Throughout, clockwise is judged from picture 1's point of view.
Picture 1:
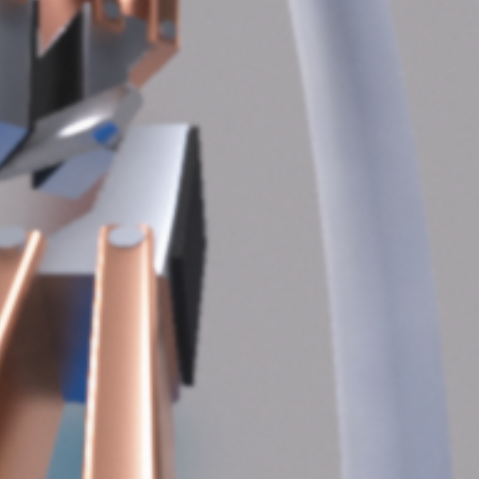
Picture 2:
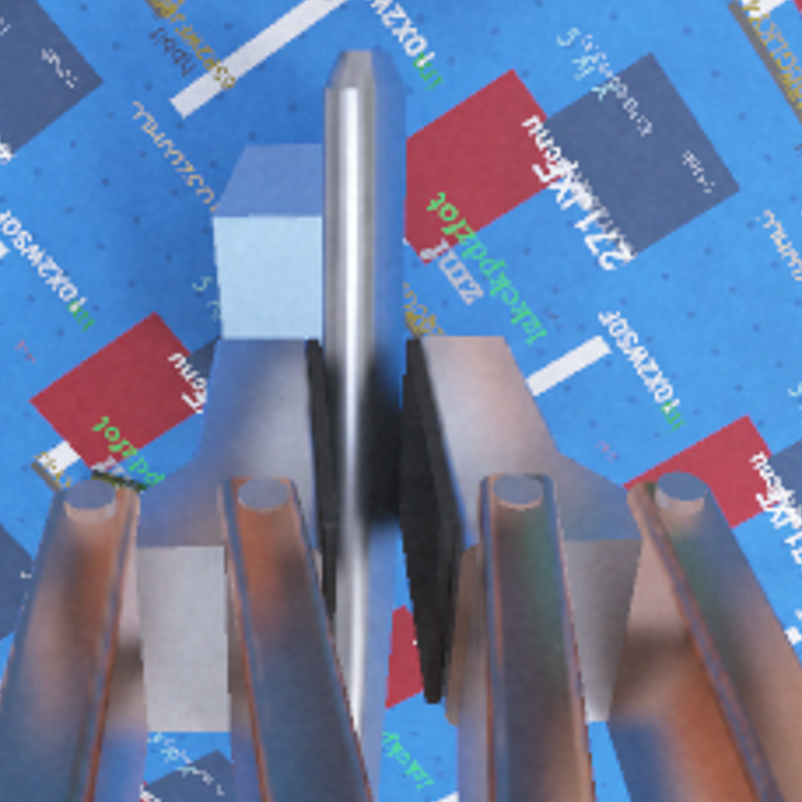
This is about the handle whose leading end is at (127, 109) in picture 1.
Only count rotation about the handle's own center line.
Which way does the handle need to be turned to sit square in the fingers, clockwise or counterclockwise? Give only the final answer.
counterclockwise
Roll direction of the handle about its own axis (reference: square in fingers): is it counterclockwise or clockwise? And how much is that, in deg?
clockwise, 28°
